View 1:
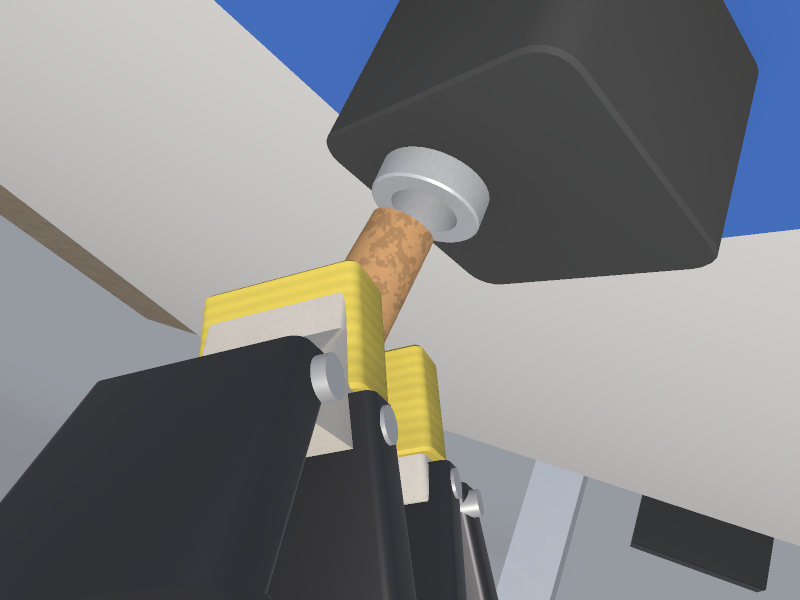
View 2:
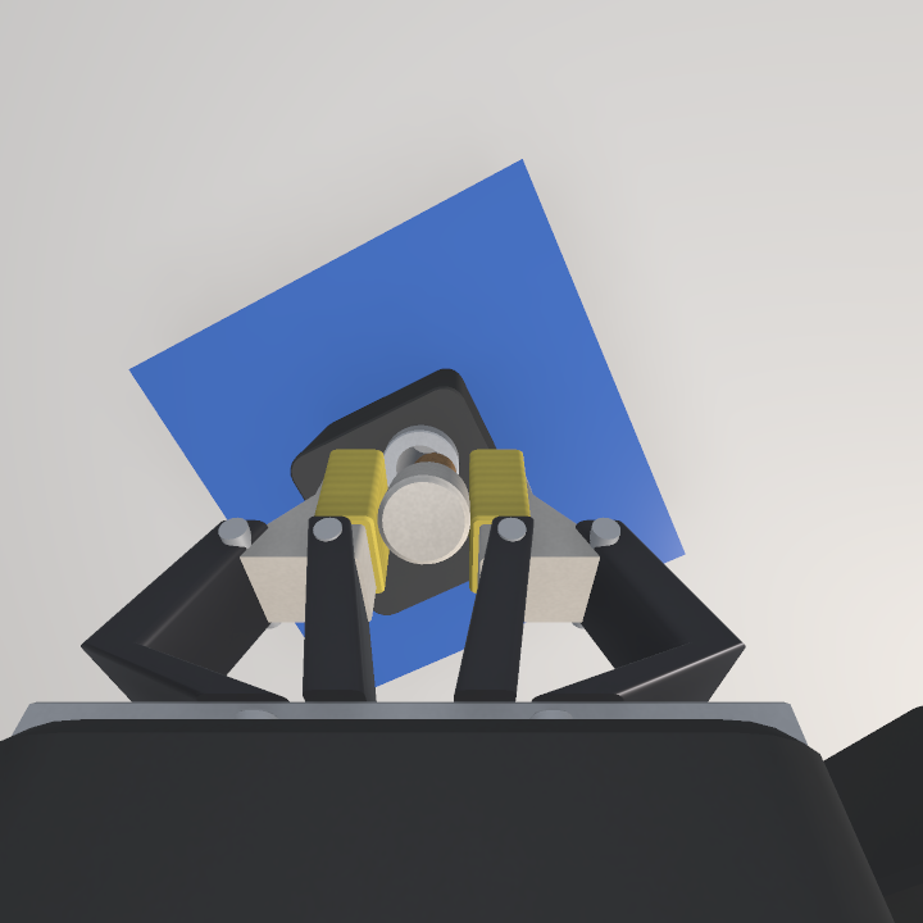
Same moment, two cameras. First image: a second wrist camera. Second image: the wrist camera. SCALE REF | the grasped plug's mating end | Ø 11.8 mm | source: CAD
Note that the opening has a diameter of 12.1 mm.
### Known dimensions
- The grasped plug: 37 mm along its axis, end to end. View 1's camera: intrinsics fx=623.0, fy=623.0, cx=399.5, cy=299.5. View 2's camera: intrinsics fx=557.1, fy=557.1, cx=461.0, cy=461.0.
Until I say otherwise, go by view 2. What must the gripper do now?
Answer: Tilt the grasped plug's rear end 5° away from the camera, pivoting on its tip. Move the grasped plug 4 mm left and 1 mm away from the camera. Then push it straight in.
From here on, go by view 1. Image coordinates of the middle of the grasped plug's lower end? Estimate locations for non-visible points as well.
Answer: (402, 228)
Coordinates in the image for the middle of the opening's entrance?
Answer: (423, 211)
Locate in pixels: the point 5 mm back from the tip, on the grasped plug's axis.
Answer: (389, 253)
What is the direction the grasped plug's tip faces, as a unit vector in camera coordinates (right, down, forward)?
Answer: [0.44, -0.85, 0.30]
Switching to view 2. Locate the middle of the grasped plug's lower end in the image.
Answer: (433, 475)
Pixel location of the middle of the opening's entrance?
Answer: (420, 468)
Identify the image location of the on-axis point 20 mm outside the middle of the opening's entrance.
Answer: (414, 495)
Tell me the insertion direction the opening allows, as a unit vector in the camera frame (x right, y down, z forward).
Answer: [-0.01, -0.28, 0.96]
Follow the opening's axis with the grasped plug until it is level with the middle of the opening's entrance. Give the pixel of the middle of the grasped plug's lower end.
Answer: (434, 467)
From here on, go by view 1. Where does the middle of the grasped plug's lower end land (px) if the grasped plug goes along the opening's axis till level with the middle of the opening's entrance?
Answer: (416, 198)
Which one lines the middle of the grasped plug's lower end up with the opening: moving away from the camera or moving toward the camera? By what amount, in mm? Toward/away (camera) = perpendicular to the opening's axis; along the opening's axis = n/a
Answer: 3 mm away
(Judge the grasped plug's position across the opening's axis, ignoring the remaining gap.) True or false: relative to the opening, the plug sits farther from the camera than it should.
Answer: False
